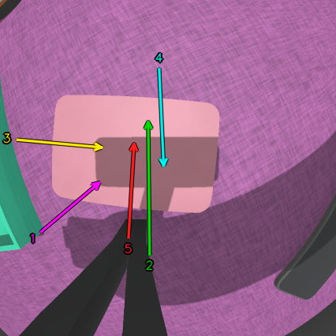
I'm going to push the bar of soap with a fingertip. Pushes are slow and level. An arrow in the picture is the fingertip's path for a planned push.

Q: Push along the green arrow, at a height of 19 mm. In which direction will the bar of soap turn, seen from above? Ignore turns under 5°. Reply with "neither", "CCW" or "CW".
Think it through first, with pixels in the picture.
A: The push goes from [149, 254] to [148, 121].
In the picture, it goes mostly up.
The center of mass is at [132, 151].
The push's line passes right of the center of mass.
Pushing up, right of the center of mass, turns it counterclockwise.
Answer: CCW
